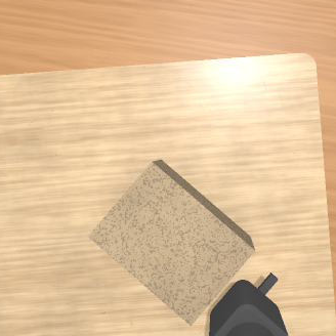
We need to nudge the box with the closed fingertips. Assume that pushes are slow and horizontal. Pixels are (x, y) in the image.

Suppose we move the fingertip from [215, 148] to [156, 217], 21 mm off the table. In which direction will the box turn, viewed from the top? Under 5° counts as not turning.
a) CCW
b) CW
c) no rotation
a
